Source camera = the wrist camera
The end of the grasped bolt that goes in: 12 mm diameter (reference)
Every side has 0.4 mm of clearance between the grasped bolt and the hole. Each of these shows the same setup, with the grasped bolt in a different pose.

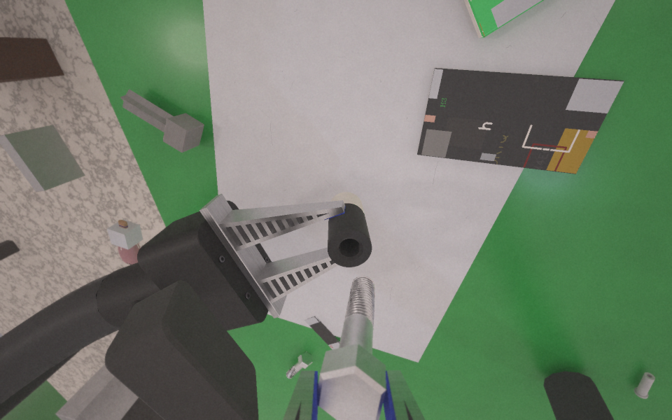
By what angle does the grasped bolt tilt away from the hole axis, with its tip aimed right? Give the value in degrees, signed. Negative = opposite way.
+8

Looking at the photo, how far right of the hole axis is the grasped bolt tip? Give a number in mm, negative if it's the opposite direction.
+4.9

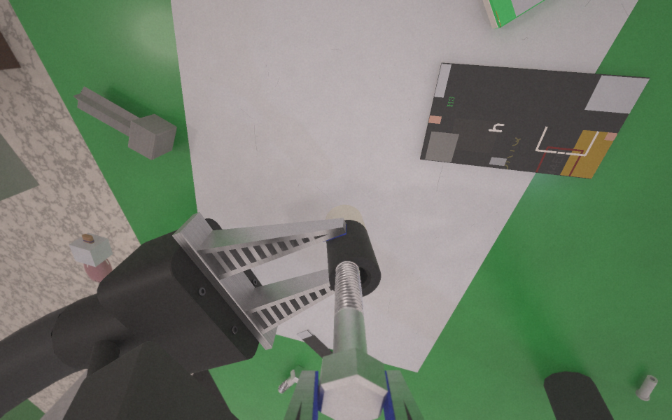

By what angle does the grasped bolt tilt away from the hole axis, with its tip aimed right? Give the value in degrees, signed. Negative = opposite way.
+5

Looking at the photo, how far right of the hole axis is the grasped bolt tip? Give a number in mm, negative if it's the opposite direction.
-3.1

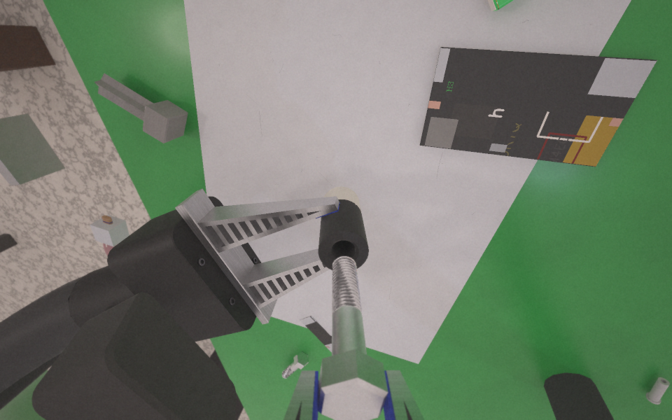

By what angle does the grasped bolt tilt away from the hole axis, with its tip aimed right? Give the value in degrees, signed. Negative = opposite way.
0

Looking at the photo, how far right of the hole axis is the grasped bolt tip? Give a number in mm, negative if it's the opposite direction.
0.0

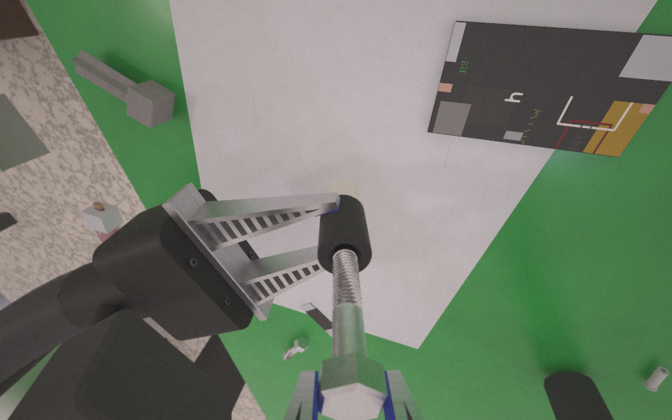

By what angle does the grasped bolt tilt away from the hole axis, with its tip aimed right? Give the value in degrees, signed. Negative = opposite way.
0

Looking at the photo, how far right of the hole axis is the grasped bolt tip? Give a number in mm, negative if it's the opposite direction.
+0.1

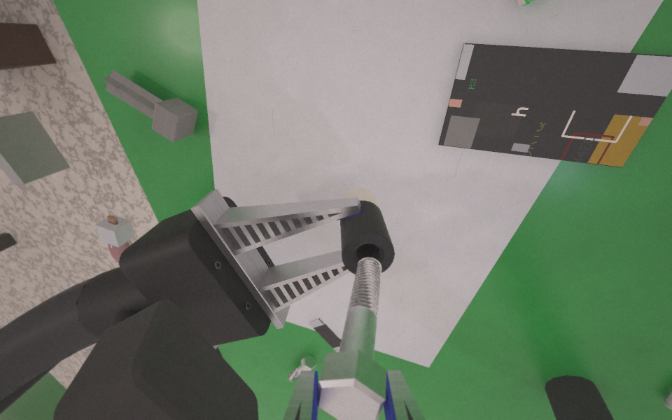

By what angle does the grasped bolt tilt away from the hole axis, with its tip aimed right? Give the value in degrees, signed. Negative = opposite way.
+12

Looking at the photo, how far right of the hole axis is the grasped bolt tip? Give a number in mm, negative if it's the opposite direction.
-0.3

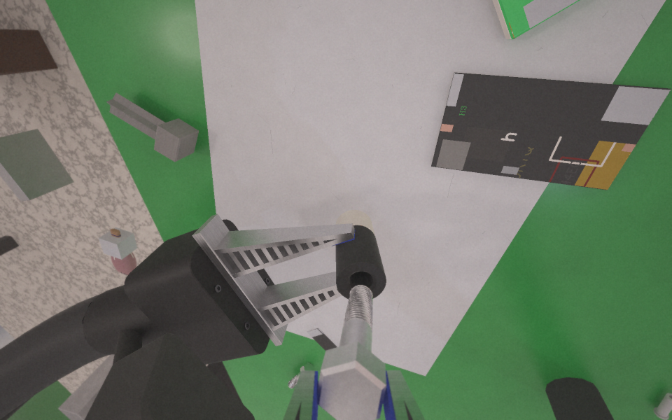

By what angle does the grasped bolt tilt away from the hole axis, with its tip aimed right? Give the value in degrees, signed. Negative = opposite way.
+6

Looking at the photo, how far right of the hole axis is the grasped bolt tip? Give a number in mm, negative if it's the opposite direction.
-0.8

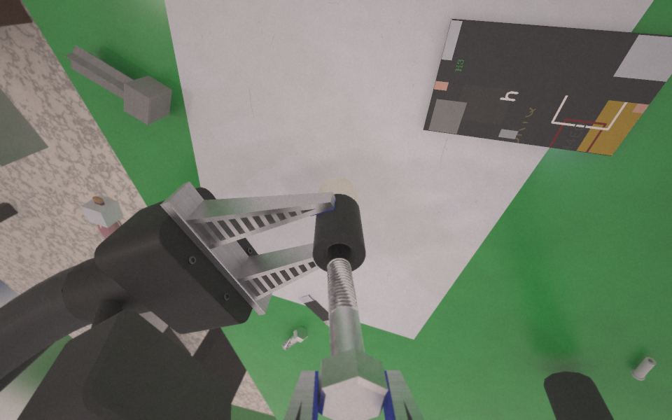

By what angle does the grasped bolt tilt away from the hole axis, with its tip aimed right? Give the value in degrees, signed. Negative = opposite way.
-3

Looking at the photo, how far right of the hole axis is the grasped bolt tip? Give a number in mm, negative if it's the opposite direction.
-0.3

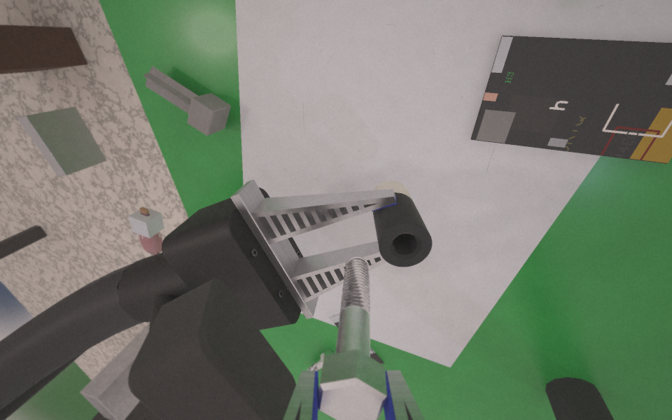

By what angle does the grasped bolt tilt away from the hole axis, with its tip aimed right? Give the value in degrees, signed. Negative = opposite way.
+3

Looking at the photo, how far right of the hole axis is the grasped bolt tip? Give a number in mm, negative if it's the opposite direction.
-25.0
